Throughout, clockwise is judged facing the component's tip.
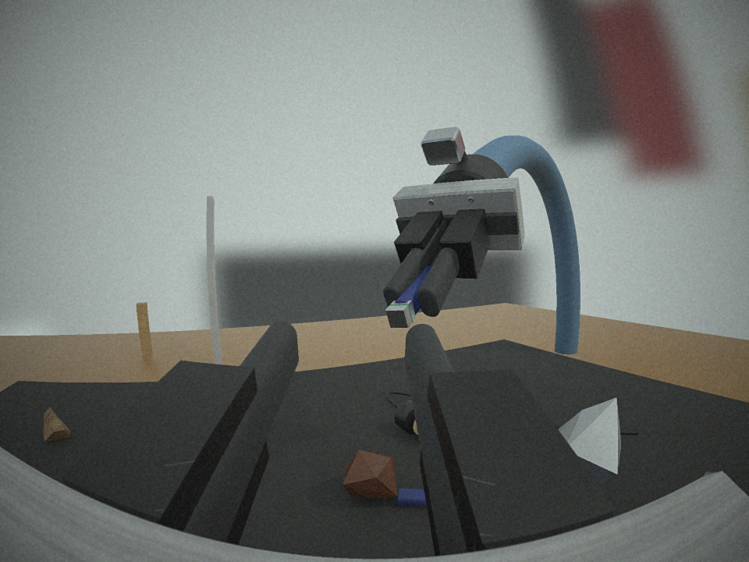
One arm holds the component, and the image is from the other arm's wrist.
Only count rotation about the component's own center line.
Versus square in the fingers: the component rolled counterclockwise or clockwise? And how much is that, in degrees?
4° counterclockwise
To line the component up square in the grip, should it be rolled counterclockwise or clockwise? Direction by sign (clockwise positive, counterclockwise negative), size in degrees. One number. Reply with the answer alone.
4
